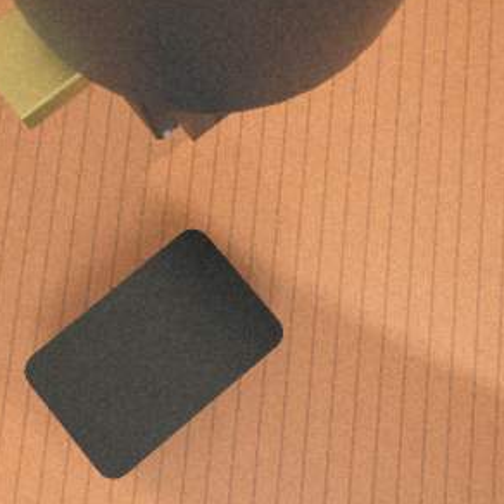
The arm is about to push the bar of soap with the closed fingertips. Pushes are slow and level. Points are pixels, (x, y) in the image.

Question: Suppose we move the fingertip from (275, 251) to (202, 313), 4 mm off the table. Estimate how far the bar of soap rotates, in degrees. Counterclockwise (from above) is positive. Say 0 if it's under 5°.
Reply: 0
